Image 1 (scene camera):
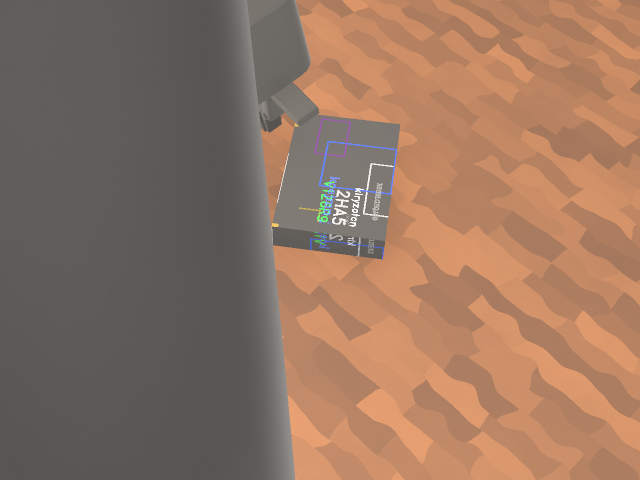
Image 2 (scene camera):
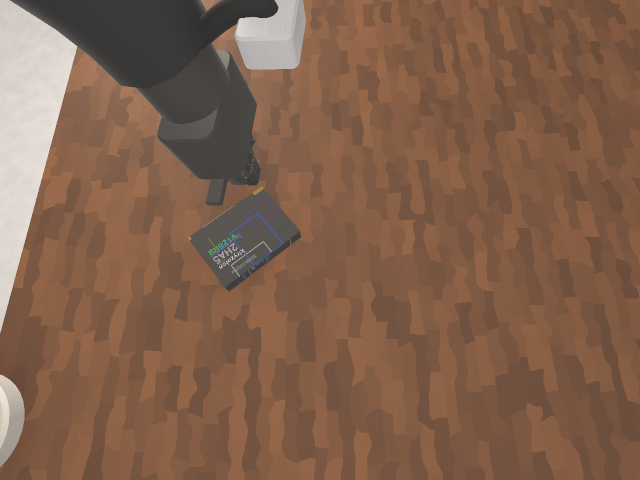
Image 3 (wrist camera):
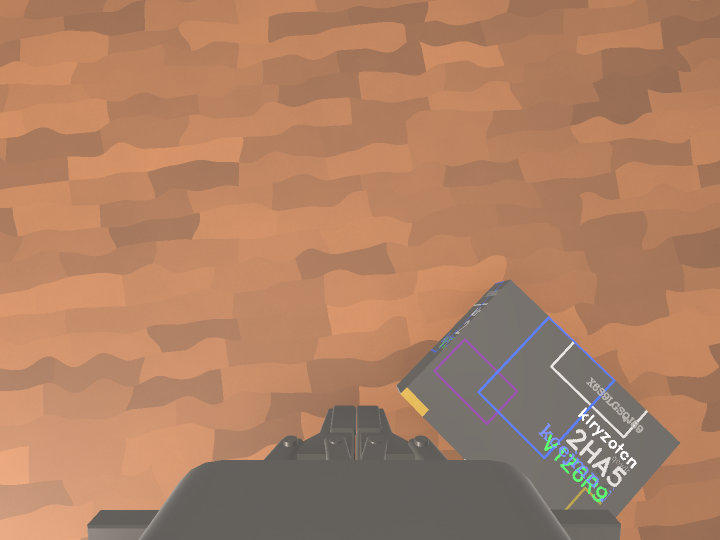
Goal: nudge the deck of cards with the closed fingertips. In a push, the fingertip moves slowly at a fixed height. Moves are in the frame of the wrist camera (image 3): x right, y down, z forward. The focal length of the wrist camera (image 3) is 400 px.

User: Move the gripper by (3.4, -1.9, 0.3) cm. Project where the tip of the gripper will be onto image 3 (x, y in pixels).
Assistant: (439, 372)

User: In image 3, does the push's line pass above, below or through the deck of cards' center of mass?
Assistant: Above it

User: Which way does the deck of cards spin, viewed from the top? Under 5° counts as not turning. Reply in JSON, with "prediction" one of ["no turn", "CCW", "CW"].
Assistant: {"prediction": "CW"}
